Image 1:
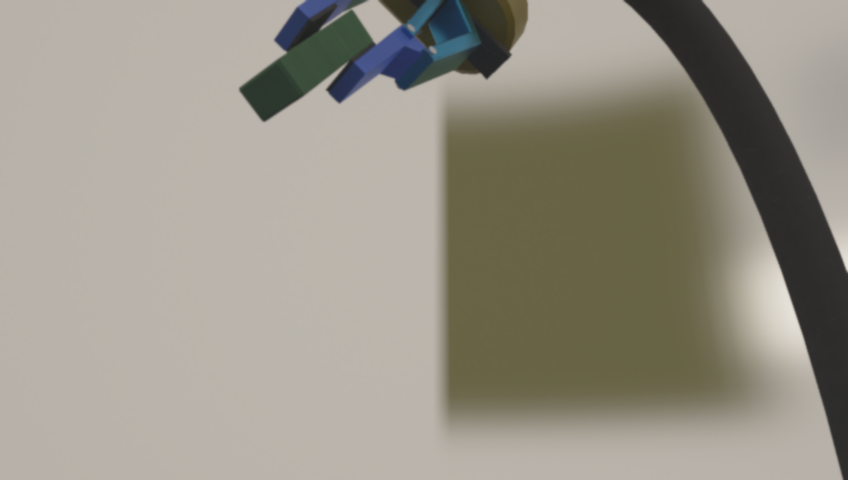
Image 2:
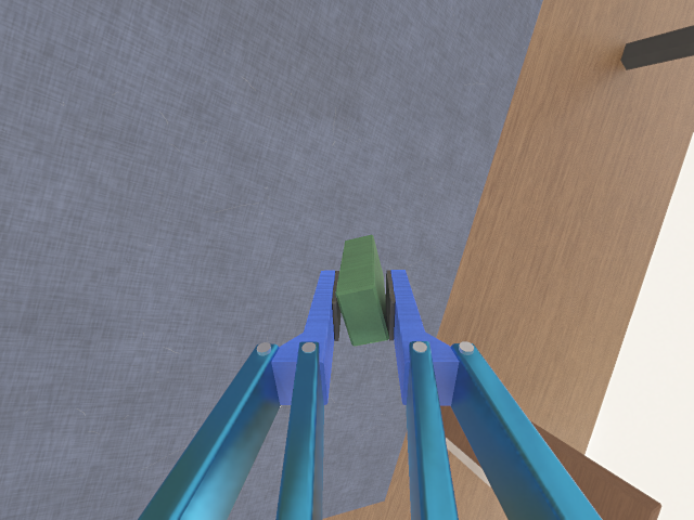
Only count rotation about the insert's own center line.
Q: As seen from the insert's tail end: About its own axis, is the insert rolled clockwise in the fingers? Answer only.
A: no
